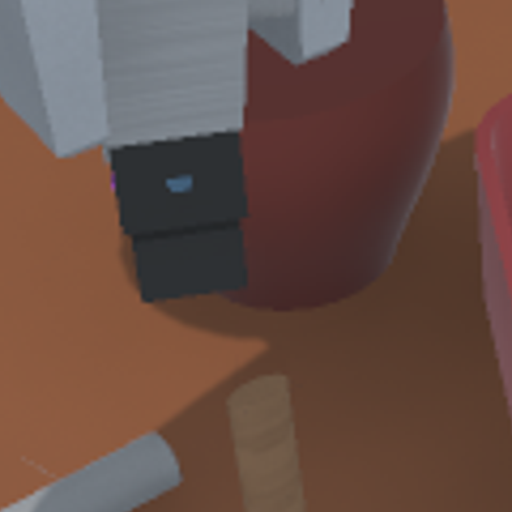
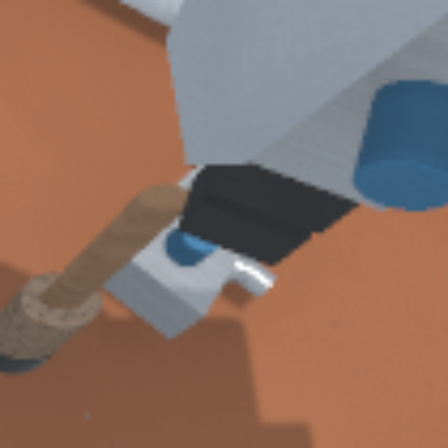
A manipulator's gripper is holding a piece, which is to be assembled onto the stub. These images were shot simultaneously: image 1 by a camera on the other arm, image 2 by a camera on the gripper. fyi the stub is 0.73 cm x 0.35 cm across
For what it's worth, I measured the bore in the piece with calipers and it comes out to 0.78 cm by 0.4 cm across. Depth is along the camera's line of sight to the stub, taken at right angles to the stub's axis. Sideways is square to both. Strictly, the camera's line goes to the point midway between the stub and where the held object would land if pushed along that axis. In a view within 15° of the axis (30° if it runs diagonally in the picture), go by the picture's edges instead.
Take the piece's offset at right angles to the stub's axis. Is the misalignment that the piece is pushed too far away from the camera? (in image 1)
Yes
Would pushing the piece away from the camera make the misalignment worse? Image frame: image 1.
Yes
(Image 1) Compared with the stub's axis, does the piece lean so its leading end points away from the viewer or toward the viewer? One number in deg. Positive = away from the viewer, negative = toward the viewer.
+1
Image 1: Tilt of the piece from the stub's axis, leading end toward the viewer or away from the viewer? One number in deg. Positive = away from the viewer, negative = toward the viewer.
+1
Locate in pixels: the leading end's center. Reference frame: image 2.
(232, 222)
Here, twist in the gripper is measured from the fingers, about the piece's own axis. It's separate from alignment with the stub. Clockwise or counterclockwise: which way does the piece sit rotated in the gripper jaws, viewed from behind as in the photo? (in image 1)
Clockwise
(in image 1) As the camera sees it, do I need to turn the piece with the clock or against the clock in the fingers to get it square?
against
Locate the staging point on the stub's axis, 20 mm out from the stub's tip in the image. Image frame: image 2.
(237, 129)
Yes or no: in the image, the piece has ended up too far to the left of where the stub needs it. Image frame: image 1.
Yes
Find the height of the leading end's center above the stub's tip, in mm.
12
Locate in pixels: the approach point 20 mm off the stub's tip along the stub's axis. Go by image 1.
(235, 242)
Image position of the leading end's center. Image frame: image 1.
(191, 274)
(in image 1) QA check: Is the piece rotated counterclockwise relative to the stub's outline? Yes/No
No
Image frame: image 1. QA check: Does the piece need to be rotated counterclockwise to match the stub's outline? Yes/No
Yes
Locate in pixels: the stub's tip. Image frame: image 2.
(167, 197)
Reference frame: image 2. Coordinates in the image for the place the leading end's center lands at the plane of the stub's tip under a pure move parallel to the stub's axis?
(190, 256)
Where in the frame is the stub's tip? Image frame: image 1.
(257, 390)
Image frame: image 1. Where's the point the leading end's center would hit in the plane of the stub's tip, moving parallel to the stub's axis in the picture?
(205, 359)
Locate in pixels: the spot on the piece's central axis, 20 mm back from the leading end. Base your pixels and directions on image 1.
(170, 119)
